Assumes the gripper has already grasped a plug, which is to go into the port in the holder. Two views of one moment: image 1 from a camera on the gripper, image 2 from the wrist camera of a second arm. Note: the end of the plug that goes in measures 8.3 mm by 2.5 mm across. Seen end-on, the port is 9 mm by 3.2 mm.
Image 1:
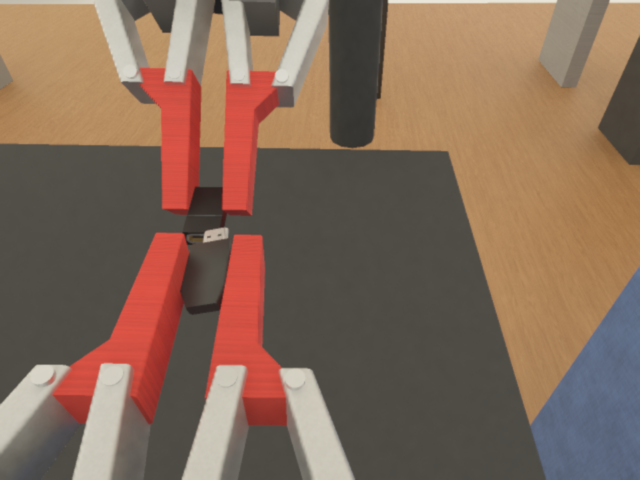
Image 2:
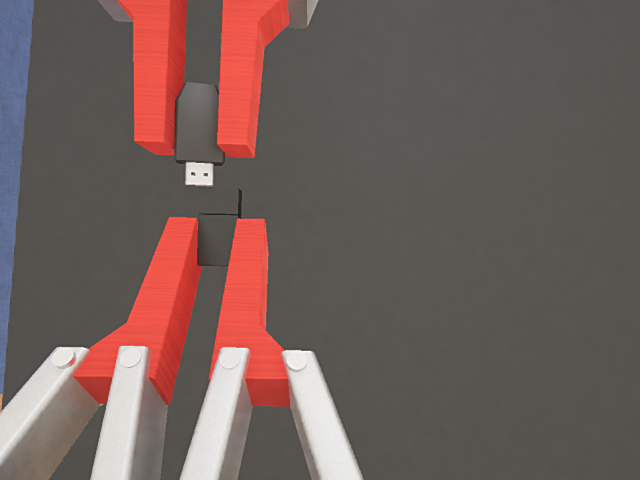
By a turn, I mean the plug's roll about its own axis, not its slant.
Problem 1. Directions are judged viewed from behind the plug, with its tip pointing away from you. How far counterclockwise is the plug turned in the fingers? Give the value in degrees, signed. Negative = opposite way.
+14.3

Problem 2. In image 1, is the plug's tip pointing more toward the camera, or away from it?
Away

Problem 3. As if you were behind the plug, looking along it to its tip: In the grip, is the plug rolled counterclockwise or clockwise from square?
Counterclockwise

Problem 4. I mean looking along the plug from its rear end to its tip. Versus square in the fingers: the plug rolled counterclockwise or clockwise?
Counterclockwise

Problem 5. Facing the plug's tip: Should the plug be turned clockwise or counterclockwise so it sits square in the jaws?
Counterclockwise
